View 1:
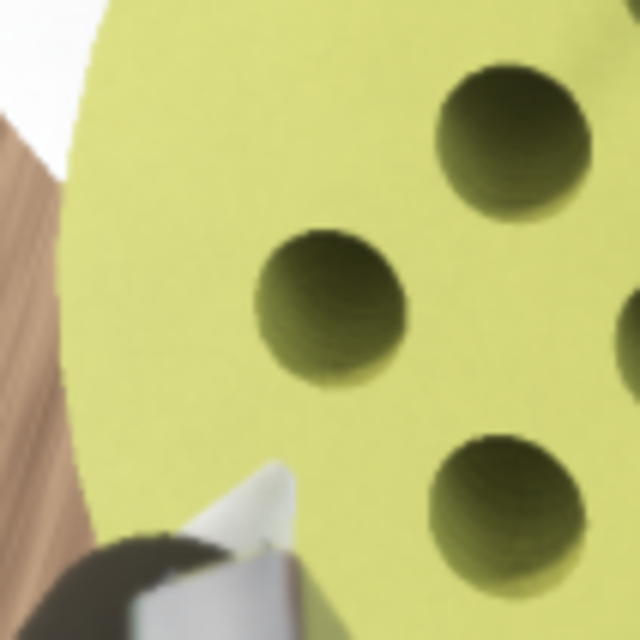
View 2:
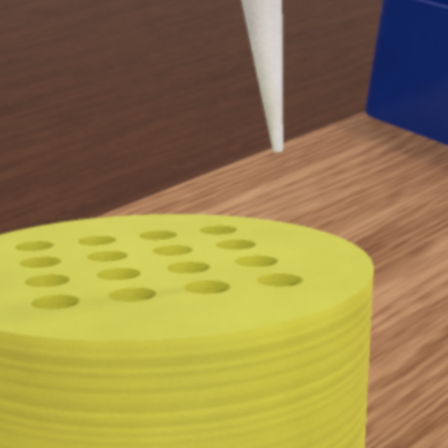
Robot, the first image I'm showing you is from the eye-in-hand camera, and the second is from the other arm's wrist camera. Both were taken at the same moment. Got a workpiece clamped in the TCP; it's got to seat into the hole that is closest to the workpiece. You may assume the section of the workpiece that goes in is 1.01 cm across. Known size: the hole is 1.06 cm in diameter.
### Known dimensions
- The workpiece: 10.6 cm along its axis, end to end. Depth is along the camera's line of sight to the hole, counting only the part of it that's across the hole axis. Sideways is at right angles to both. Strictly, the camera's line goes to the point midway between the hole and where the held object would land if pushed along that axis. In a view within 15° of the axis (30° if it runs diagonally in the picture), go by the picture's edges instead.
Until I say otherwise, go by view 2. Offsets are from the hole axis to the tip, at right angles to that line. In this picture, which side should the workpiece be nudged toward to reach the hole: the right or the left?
It should be nudged toward the right.
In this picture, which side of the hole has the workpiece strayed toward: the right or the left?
It has strayed toward the left.
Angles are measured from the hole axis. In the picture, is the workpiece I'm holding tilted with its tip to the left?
No
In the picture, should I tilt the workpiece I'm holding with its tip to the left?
Yes
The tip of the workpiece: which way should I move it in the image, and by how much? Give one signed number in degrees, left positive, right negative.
6.5°
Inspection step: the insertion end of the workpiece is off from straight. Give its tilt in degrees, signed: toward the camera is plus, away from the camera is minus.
-8.0°
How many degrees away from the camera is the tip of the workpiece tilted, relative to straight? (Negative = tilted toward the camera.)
8.0°
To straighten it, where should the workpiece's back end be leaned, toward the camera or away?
It should be leaned away from the camera.
